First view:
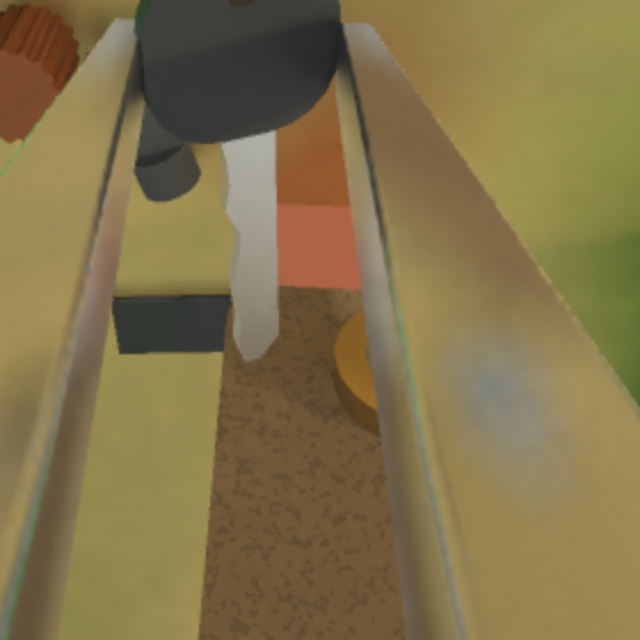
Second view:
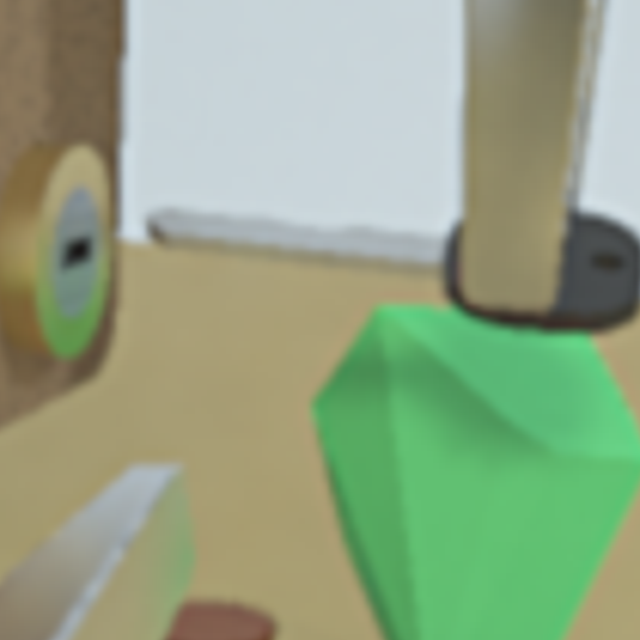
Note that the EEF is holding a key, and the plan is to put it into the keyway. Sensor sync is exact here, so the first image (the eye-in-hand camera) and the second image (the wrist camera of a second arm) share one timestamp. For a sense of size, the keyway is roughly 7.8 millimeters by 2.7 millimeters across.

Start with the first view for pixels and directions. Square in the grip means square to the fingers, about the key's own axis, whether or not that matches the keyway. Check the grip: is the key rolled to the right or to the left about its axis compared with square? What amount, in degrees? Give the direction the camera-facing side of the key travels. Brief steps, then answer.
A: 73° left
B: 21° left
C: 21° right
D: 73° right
Across its tip, its midline runs from (242, 356) to (257, 351)
Square in the fingers, that would run from (241, 354) to (258, 354)
So it's rolled about 21° to the right
So: C
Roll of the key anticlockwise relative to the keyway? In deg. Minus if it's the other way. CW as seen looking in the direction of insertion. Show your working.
Across its tip, its midline runs from (242, 356) to (257, 351)
Matched to the keyway, that would run from (241, 354) to (258, 354)
So it's rolled about 24° anticlockwise
So: 24
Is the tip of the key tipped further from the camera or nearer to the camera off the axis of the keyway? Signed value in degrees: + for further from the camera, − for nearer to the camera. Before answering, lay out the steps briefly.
Tip at (250, 354)
30 mm back along its center line: (243, 158)
If it were straight, that would be at (254, 160)
The difference has a component of 1.5 px further from the camera
At about 4.99 px/mm, that's 1.5 / 4.99 = 0.3 mm
Its rear end leans asin(0.3 / 30) = 1° that way, so its tip points nearer to the camera
So: -1
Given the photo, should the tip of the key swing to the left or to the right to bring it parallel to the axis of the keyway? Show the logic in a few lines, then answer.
Tip at (250, 354)
30 mm back along its center line: (243, 158)
If it were straight, that would be at (254, 160)
The difference has a component of 11.3 px to the left
At about 8.49 px/mm, that's 11.3 / 8.49 = 1.3 mm
Its rear end leans asin(1.3 / 30) = 2° that way, so its tip points to the right
So: left
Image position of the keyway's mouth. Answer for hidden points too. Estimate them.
(417, 358)
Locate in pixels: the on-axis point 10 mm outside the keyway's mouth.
(424, 297)
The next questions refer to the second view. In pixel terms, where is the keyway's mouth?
(76, 252)
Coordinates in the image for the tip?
(147, 221)
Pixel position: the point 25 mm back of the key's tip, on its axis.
(367, 246)
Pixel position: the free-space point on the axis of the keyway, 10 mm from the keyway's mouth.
(175, 262)
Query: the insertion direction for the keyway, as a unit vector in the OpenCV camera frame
[-0.99, -0.10, 0.01]
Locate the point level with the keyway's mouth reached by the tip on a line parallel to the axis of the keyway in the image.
(145, 221)
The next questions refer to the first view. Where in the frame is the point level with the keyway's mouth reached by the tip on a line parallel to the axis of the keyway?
(250, 355)
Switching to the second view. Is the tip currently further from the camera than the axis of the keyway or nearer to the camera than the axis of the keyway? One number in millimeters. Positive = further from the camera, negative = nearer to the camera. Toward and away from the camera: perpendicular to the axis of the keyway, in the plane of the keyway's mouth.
21.2
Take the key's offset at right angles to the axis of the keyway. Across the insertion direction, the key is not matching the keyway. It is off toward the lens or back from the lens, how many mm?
Back from the lens, 21.2 mm.
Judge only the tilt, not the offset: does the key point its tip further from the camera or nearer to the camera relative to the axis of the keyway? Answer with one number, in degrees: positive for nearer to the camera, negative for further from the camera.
3
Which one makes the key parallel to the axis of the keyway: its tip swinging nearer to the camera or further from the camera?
further
